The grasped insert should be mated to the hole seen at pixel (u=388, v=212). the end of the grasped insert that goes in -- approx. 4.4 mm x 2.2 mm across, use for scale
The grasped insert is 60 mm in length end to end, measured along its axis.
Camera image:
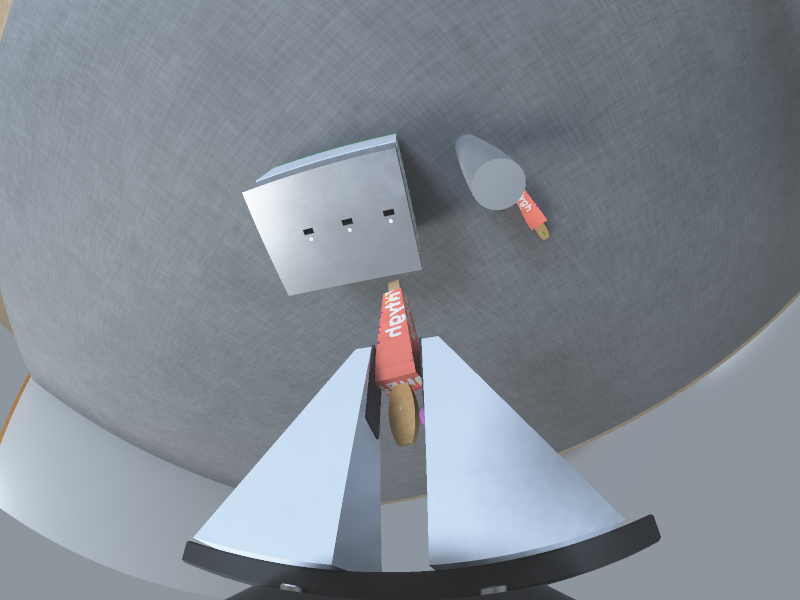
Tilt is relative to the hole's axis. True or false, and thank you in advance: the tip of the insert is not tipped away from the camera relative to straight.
True
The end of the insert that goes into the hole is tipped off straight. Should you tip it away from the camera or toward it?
away
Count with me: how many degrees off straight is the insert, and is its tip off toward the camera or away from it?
12 degrees, toward the camera.
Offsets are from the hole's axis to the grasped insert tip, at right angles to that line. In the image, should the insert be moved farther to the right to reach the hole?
No
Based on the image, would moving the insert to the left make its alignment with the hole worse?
No
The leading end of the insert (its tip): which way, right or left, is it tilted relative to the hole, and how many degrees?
Left, 3°
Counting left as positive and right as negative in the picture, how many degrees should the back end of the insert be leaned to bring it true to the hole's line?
3°
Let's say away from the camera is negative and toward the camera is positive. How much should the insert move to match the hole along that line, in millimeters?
+10.3 mm
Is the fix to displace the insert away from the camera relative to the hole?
No
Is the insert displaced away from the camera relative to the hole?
Yes
